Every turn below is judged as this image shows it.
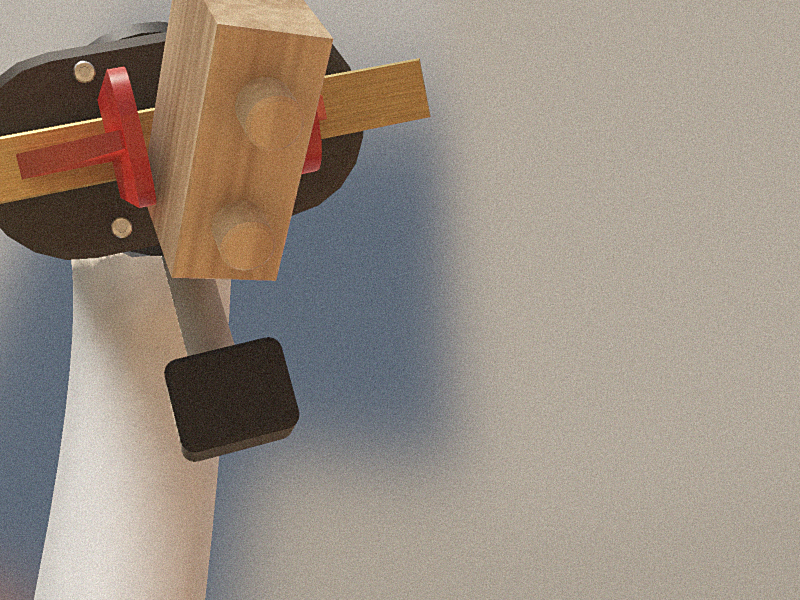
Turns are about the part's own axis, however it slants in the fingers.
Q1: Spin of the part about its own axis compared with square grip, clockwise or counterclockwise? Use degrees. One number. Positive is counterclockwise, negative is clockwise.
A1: -18.2
